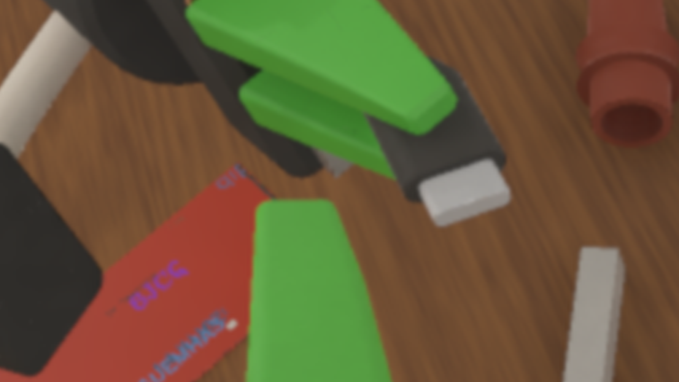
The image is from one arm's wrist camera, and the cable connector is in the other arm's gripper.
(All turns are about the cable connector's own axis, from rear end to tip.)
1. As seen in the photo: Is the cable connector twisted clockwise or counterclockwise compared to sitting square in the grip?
Clockwise

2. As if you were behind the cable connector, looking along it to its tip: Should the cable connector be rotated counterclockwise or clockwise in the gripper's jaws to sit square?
Clockwise

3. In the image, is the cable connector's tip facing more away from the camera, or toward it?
Toward

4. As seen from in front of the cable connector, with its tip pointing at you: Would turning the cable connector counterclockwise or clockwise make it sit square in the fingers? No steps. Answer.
Counterclockwise
